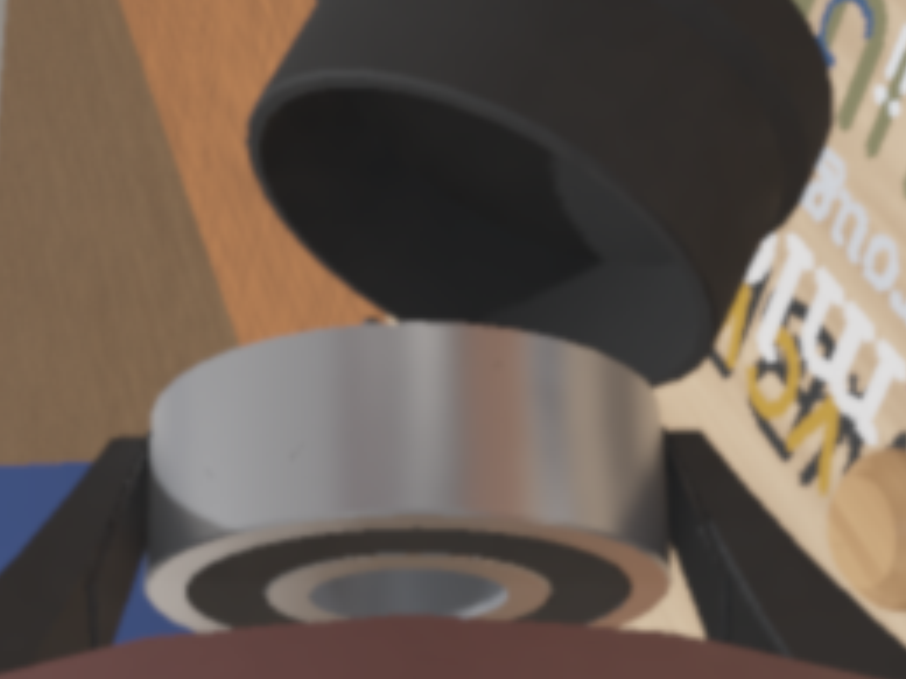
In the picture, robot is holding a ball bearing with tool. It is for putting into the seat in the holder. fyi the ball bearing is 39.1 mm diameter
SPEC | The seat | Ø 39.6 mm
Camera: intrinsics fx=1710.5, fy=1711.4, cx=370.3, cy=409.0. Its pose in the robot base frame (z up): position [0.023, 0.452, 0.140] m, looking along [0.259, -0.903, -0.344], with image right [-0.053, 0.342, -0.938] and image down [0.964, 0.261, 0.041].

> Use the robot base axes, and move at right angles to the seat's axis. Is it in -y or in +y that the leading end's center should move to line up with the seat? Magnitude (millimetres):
-y, 2.8 mm
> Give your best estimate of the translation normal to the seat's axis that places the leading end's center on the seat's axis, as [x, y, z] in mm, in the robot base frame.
[0.5, -2.8, 1.3]
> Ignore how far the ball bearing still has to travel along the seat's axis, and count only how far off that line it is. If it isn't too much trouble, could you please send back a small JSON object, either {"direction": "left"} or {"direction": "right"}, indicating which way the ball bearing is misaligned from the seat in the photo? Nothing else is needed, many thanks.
{"direction": "right"}
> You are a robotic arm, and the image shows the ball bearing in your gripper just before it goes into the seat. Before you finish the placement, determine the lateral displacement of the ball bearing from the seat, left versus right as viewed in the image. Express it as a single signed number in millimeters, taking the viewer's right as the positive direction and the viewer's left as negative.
+2.1 mm
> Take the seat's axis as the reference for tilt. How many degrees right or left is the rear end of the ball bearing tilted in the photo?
26.3° right.
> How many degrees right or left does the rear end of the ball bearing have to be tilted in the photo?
26.3° left.
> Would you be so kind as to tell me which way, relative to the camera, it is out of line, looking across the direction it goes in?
Toward the camera
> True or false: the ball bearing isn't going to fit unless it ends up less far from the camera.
False
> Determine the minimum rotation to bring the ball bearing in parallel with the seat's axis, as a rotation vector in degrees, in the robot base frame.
[16, -20, -7]
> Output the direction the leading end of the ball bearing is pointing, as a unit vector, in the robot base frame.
[-0.80, -0.58, -0.16]
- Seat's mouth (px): (471, 249)
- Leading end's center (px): (405, 429)
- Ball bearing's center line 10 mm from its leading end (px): (407, 553)
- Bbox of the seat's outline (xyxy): [259, 88, 698, 385]
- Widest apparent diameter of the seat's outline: 484 px
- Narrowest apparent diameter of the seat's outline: 220 px
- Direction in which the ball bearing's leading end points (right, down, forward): [0.00, -0.93, 0.38]
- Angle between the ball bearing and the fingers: 48.6°
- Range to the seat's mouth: 14.2 cm
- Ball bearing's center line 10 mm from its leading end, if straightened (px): (347, 539)
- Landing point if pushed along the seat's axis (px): (500, 249)
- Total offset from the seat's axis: 3.2 mm
